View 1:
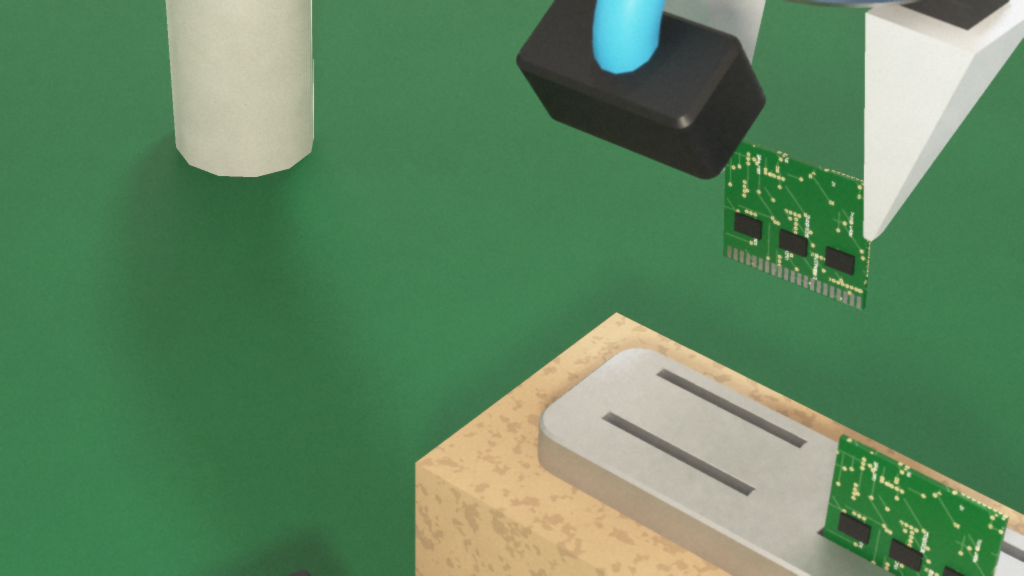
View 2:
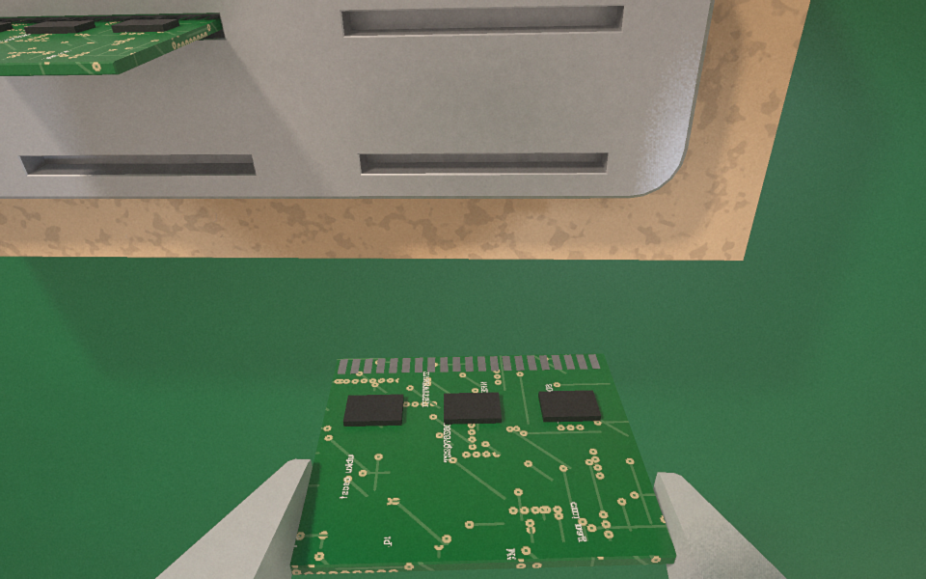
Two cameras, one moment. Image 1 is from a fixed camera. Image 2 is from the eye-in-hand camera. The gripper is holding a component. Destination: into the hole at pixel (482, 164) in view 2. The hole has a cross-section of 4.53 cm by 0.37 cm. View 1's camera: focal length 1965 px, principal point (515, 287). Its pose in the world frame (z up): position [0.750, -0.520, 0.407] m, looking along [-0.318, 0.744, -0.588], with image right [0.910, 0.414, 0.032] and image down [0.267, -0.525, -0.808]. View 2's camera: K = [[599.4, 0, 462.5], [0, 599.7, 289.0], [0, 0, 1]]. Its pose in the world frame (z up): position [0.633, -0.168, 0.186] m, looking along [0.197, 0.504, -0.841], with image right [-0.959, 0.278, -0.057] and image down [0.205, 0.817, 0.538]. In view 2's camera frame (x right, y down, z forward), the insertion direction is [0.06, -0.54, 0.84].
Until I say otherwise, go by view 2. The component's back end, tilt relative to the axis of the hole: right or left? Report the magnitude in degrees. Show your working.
Leading end at (471, 359)
30 mm back along its center line: (481, 516)
If it were straight, that would be at (460, 517)
The difference has a component of 21.6 px right
At about 8.29 px/mm, that's 21.6 / 8.29 = 2.6 mm
Its back end leans asin(2.6 / 30) = 5° that way, so its leading end points left
=> Right, 5 deg

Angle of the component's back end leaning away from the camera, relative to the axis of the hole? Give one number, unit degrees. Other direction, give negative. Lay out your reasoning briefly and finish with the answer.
Leading end at (471, 359)
30 mm back along its center line: (481, 516)
If it were straight, that would be at (460, 517)
The difference has a component of 1.4 px towards the camera
At about 5.28 px/mm, that's 1.4 / 5.28 = 0.3 mm
Its back end leans asin(0.3 / 30) = 1° that way, so its leading end points away from the camera
=> -1

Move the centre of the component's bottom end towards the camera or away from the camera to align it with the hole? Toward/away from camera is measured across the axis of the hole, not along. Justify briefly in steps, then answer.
View 2: leading end at (471, 359), hole at (482, 164)
View 1: leading end at (792, 281), hole at (730, 406)
Let g be the gap along the axis, d the offset away from view 2's camera, and s the offset to the right in view 2
s ≈ 0.7 mm
In view 2 it looks 31.1 mm out along the axis: 0.36 g + 0.93 d - 0.01 s = 31.1
In view 1 it looks 34.2 mm out along the axis: 0.78 g + 0.52 d + 0.35 s = 34.2
Solving: g = 28.6 mm, d = 22.4 mm
=> Towards

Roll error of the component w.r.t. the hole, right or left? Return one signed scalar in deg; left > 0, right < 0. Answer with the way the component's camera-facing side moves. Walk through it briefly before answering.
Across its leading end, its midline runs from (339, 361) to (601, 356)
Matched to the hole, that would run from (340, 364) to (601, 354)
So it's rolled about 1° right
=> -1
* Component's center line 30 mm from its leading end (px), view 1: (797, 181)
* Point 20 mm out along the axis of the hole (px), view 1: (737, 346)
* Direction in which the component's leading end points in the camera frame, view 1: [0.04, 0.84, 0.54]
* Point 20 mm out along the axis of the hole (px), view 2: (478, 210)
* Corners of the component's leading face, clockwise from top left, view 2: (339, 357), (601, 352), (600, 360), (340, 365)
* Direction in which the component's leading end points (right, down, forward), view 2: [-0.03, -0.54, 0.84]
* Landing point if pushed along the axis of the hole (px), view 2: (477, 269)
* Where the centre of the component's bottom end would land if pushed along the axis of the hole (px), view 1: (780, 368)

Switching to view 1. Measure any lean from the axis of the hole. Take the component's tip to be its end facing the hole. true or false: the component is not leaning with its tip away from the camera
true
